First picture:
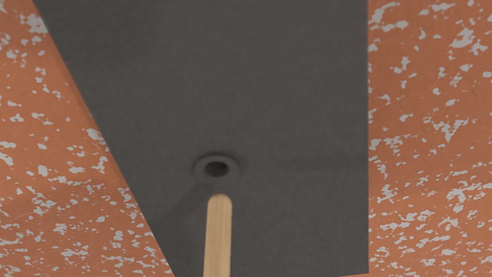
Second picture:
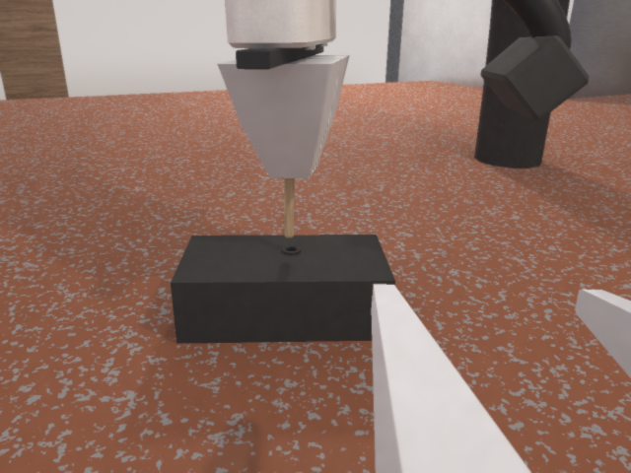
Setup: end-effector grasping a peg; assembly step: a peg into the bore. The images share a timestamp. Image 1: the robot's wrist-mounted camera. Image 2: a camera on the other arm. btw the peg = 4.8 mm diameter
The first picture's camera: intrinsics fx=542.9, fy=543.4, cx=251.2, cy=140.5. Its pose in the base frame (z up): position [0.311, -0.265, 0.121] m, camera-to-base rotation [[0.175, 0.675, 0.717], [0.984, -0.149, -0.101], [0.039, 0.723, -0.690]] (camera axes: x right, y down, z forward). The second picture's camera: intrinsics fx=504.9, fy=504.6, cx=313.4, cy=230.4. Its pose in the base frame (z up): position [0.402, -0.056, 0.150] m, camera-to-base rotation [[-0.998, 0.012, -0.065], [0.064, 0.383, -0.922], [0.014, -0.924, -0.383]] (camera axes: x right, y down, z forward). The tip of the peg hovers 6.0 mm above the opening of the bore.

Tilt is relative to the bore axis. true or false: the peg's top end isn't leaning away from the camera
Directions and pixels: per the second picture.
false
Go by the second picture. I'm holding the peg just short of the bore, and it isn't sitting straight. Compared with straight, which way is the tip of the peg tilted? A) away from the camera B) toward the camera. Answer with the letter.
B
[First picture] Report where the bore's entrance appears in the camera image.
(216, 171)
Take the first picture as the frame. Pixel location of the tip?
(220, 196)
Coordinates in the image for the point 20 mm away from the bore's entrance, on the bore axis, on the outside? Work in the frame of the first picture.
(216, 252)
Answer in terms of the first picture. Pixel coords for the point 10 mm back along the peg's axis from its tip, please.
(218, 237)
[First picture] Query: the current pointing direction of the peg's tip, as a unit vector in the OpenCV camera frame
[0.00, -0.72, 0.69]
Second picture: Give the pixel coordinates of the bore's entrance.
(291, 248)
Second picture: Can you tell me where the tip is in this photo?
(289, 238)
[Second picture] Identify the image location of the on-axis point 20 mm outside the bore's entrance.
(291, 211)
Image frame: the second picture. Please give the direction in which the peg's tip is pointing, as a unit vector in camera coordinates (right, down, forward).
[-0.02, 0.94, 0.35]
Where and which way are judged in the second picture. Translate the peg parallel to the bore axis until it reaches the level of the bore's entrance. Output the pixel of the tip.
(289, 249)
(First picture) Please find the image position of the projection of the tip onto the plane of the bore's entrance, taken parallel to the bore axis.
(220, 174)
